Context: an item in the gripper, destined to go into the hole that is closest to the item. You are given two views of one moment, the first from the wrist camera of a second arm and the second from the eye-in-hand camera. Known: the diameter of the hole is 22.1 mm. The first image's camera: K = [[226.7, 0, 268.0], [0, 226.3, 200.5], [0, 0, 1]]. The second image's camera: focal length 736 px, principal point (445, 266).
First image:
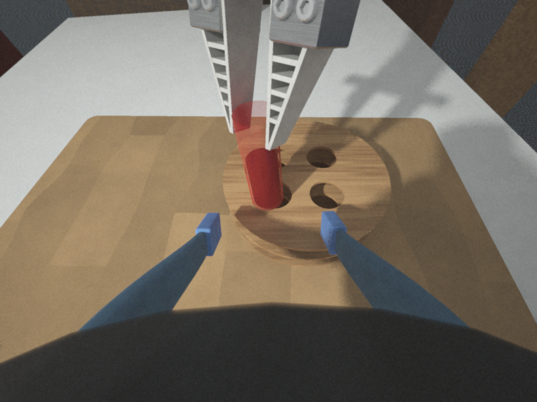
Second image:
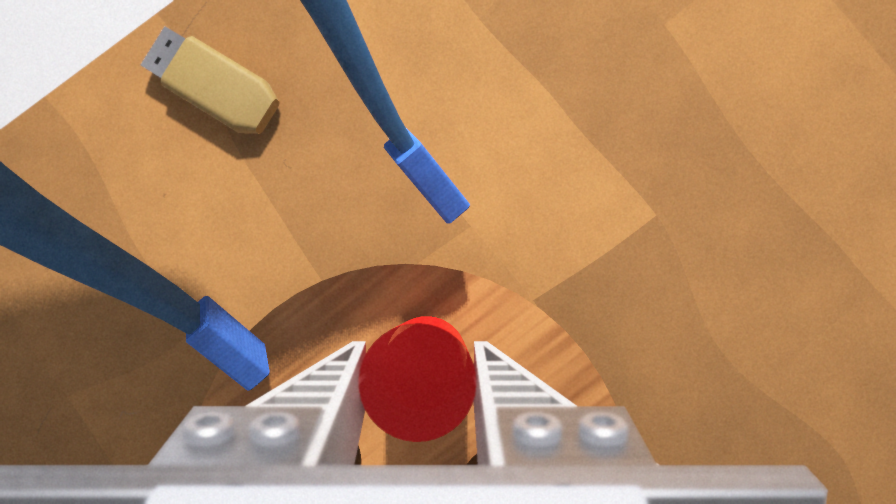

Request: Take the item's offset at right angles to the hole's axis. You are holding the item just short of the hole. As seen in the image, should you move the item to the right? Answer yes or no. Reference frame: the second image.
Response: No
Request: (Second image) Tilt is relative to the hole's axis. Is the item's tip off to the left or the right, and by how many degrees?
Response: The left, 5°
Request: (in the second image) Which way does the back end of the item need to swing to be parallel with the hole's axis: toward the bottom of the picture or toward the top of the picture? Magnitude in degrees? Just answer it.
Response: 1° up
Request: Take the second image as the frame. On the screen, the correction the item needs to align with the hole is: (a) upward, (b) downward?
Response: (b) downward
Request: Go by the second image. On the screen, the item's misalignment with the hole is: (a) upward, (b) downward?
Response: (a) upward
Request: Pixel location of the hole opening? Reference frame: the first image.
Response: (274, 194)
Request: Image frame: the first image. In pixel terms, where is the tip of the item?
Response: (267, 198)
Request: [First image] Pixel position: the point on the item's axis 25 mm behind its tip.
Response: (263, 170)
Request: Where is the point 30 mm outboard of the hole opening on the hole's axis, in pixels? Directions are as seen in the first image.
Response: (274, 162)
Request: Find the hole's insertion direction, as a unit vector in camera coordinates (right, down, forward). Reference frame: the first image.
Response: [0.04, 0.56, 0.83]
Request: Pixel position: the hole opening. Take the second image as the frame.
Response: (422, 380)
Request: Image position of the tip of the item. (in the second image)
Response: (426, 356)
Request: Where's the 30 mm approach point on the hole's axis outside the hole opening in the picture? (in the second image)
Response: (405, 392)
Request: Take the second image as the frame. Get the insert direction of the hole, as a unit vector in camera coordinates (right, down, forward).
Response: [0.09, 0.07, 0.99]
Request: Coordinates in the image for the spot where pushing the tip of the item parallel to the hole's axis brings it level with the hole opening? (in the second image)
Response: (427, 356)
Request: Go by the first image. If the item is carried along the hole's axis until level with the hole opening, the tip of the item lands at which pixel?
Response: (267, 199)
